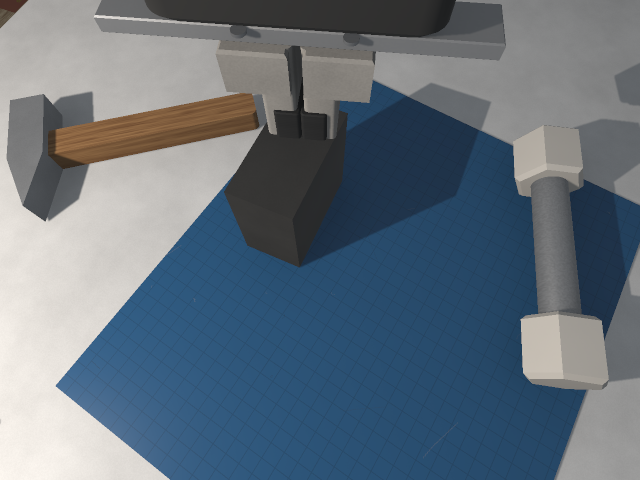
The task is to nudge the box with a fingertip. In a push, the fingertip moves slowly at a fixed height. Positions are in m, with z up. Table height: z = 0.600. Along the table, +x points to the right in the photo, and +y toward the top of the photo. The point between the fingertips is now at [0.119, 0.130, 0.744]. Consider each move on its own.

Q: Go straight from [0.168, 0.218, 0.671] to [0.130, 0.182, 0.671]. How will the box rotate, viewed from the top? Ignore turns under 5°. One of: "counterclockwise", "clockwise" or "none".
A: none

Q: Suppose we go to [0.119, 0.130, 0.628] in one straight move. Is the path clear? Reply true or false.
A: false
